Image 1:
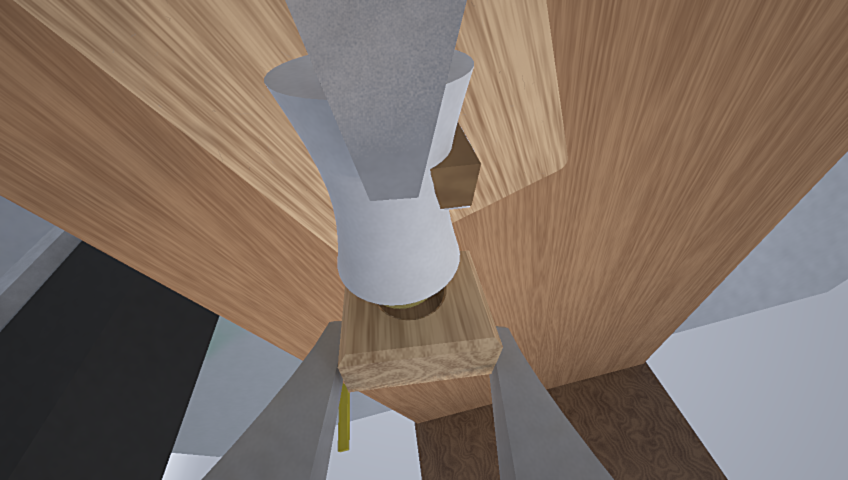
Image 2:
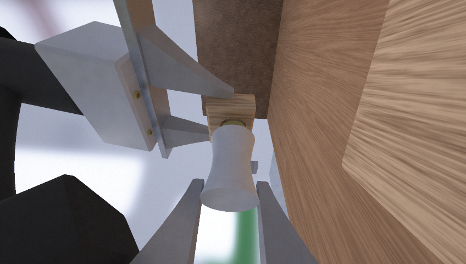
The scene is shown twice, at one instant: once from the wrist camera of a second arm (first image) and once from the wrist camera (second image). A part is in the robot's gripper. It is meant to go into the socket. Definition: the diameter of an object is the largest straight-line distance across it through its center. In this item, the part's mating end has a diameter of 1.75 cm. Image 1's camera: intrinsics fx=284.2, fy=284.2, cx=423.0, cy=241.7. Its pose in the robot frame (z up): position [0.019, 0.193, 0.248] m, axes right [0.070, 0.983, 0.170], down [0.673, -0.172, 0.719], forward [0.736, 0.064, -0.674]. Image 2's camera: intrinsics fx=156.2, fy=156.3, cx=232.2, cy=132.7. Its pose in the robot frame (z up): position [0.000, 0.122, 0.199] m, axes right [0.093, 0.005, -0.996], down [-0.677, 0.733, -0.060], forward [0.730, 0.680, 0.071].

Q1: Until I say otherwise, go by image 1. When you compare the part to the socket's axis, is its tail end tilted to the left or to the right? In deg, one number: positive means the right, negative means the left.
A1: -3

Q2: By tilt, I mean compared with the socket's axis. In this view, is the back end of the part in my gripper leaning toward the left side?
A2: Yes

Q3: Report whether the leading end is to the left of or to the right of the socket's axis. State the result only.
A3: Left

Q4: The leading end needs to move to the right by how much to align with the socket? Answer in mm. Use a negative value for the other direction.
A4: 1.7
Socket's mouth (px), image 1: (409, 287)
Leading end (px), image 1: (402, 279)
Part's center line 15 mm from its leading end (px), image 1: (396, 235)
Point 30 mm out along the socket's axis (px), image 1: (406, 187)
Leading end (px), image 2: (233, 130)
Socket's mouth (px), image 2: (233, 128)
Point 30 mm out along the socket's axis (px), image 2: (232, 167)
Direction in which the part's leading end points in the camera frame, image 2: [0.05, -0.71, 0.70]
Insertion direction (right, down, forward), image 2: [0.03, -0.75, 0.66]
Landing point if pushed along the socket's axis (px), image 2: (233, 126)
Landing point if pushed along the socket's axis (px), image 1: (403, 288)
